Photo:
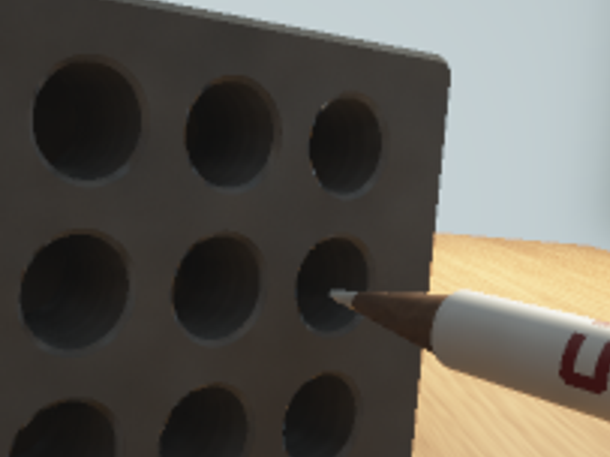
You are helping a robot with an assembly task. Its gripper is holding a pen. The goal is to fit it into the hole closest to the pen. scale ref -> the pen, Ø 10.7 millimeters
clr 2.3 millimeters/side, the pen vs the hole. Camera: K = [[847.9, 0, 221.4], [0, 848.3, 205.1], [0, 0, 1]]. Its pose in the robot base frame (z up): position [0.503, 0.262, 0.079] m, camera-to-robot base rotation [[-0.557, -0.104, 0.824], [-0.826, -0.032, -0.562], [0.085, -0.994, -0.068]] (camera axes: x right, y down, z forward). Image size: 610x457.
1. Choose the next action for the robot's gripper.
It's lined up and straight, so push it straight in.

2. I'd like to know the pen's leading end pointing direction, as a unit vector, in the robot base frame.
[1.00, 0.00, 0.00]

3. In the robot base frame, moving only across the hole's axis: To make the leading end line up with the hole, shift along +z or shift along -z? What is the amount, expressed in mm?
+z, 1.2 mm

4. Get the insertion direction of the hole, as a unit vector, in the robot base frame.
[1.00, 0.00, 0.00]

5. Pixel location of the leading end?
(331, 293)

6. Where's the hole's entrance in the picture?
(337, 285)

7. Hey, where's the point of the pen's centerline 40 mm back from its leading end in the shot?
(554, 356)

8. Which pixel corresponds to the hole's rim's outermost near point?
(301, 275)

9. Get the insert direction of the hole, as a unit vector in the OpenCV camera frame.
[-0.56, -0.10, 0.82]

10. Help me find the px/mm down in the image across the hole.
6.3

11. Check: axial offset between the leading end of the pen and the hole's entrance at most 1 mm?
Yes

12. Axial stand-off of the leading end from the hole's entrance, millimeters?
0.2 mm

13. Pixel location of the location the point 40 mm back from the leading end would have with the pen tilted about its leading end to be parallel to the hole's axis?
(555, 357)

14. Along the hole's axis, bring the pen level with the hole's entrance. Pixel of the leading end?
(331, 293)

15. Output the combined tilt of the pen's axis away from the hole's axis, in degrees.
0 degrees
